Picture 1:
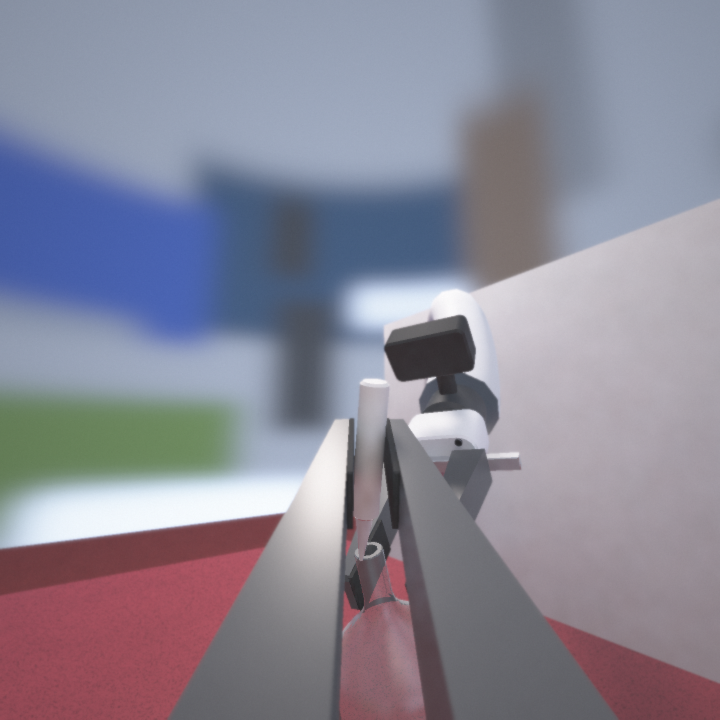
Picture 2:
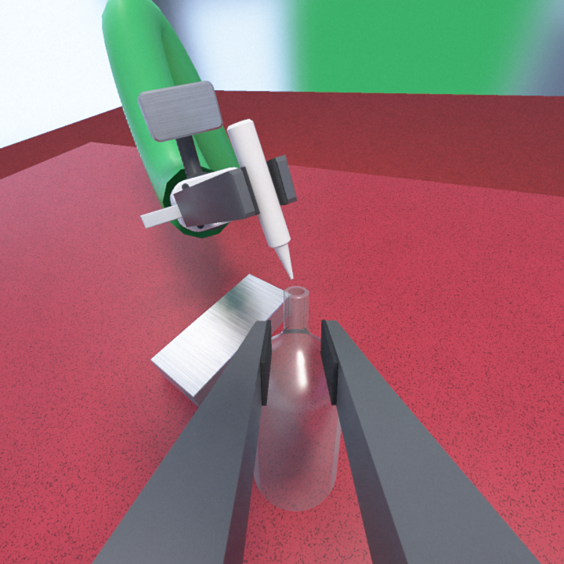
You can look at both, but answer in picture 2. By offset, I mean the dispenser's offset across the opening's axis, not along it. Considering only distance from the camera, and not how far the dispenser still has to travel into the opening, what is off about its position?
It is too far from the camera
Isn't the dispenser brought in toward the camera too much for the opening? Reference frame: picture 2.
No
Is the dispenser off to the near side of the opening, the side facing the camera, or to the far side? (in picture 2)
far
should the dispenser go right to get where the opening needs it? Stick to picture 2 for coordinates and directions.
yes
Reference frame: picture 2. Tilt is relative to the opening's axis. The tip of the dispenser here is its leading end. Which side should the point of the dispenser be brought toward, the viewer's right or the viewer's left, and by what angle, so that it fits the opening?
The viewer's left, 17°
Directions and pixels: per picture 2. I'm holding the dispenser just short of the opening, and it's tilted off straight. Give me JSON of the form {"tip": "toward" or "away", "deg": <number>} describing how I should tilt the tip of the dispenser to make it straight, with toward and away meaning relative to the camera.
{"tip": "toward", "deg": 3}
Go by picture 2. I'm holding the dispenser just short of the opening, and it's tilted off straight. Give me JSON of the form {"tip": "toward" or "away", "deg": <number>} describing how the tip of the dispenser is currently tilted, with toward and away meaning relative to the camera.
{"tip": "away", "deg": 3}
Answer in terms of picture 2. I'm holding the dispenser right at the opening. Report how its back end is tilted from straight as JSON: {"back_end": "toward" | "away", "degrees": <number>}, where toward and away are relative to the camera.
{"back_end": "toward", "degrees": 3}
